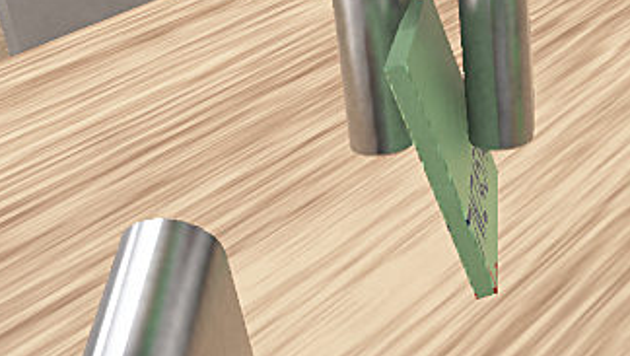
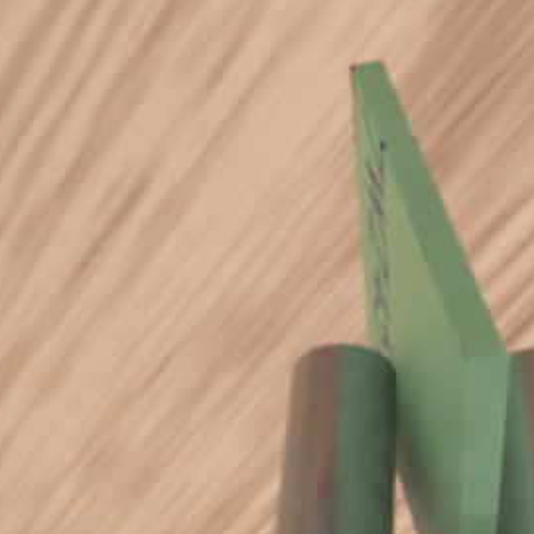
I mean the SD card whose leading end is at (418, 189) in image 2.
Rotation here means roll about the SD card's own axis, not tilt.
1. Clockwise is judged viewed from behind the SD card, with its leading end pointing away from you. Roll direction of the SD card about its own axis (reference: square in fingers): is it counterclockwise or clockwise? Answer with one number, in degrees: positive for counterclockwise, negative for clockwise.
-15.8
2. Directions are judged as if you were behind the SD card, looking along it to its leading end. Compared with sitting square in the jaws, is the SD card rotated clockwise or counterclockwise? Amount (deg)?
clockwise, 15.8 deg
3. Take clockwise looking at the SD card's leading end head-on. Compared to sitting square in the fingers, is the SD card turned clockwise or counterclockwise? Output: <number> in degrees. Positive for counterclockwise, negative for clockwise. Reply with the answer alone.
15.8
